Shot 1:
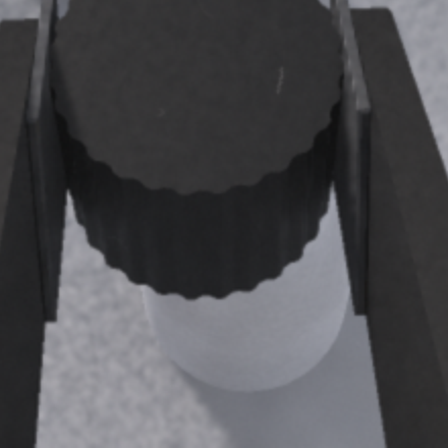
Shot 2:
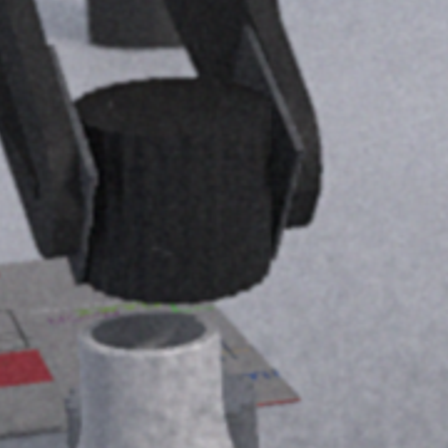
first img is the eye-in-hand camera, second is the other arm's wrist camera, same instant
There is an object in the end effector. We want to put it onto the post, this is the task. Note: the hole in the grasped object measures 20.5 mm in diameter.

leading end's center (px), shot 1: (199, 175)
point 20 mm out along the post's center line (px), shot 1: (250, 82)
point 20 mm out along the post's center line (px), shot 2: (140, 183)
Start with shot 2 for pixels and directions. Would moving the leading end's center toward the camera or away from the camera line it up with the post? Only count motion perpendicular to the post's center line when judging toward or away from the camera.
toward
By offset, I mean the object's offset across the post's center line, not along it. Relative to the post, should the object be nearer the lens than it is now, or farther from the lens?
Nearer
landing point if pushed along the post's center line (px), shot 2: (176, 317)
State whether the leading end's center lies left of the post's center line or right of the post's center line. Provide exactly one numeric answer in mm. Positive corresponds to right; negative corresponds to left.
3.8
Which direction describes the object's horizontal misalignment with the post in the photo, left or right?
Right
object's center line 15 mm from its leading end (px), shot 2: (172, 160)
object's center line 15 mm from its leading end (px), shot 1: (196, 100)
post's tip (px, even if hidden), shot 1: (248, 157)
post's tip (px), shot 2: (148, 331)
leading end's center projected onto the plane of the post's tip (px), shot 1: (200, 199)
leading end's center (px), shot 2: (173, 266)
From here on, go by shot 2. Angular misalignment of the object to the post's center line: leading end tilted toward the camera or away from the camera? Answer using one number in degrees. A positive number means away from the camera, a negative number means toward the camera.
6.5
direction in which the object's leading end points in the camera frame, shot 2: [0.02, 0.90, 0.44]
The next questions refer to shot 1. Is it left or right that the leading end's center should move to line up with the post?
right
